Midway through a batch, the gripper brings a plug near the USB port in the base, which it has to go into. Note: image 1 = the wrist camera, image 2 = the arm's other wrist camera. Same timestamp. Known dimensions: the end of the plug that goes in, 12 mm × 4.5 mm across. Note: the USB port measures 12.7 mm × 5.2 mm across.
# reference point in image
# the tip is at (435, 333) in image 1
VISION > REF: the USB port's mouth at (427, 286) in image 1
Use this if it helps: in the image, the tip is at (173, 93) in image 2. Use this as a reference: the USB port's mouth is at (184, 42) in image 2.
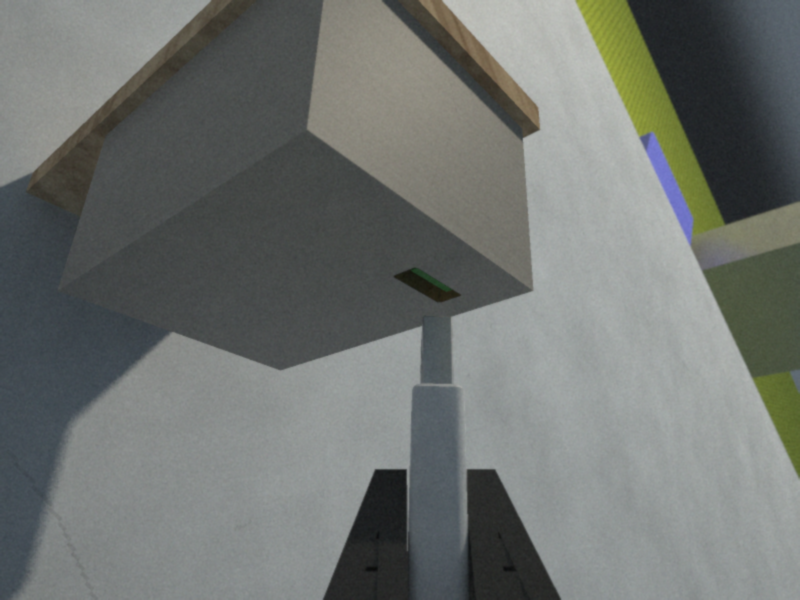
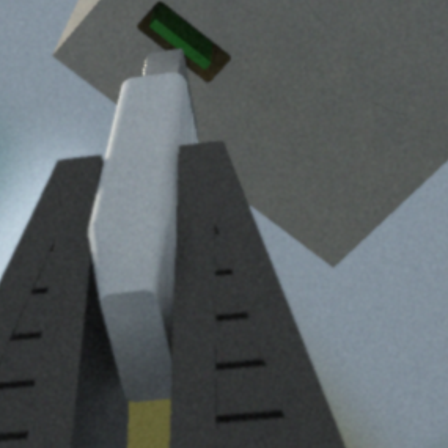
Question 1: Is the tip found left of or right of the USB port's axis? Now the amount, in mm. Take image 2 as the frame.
left, 0.4 mm
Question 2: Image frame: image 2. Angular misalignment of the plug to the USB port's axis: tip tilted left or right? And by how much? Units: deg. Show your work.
Tip at (173, 93)
30 mm back along its center line: (154, 240)
If it were straight, that would be at (151, 224)
The difference has a component of 4.9 px right
At about 10.39 px/mm, that's 4.9 / 10.39 = 0.5 mm
Its rear end leans asin(0.5 / 30) = 1° that way, so its tip points left
=> left, 1°
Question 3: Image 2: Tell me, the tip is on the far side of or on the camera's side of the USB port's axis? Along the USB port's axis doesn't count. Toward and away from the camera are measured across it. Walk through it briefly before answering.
Image 2: tip at (173, 93), USB port at (184, 42)
Image 1: tip at (435, 333), USB port at (427, 286)
Let g be the gap along the axis, d the offset away from image 2's camera, and s the offset to the right in image 2
s ≈ -0.4 mm
In image 2 it looks 6.5 mm out along the axis: 0.38 g + 0.93 d = 6.5
In image 1 it looks 7.5 mm out along the axis: 0.89 g - 0.44 d - 0.16 s = 7.5
Solving: g = 9.8 mm, d = 3.0 mm
=> far side
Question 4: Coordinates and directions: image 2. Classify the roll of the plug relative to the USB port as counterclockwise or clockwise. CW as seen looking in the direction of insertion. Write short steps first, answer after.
Across its tip, its midline runs from (155, 95) to (191, 90)
Matched to the USB port, that would run from (162, 105) to (184, 81)
So it's rolled about 41° clockwise
=> clockwise
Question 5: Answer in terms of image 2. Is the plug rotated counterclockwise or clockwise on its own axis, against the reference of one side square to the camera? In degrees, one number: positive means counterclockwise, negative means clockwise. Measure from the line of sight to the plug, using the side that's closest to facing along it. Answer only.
+17
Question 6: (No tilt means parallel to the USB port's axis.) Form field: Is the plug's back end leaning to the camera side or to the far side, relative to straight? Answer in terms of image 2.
The back end leans 3° to the far side.
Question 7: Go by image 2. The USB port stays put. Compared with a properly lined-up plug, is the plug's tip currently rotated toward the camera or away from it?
The tip is rotated 3° toward the camera.
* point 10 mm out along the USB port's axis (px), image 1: (427, 340)
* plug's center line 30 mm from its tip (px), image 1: (435, 533)
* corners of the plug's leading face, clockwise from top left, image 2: (146, 52), (182, 47), (199, 132), (164, 136)
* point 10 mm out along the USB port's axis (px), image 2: (179, 72)
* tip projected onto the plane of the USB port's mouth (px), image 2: (178, 62)
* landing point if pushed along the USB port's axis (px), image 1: (436, 278)
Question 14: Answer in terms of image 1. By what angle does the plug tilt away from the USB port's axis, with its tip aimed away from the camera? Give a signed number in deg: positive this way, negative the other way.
+3
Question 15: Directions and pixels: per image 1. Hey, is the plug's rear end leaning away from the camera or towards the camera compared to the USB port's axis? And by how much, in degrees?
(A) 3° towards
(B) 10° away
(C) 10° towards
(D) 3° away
A
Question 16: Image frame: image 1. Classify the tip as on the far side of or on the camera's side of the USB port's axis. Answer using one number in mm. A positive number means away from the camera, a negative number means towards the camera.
-2.7
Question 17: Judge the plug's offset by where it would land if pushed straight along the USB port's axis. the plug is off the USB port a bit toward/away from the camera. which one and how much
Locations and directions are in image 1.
toward, 2.7 mm
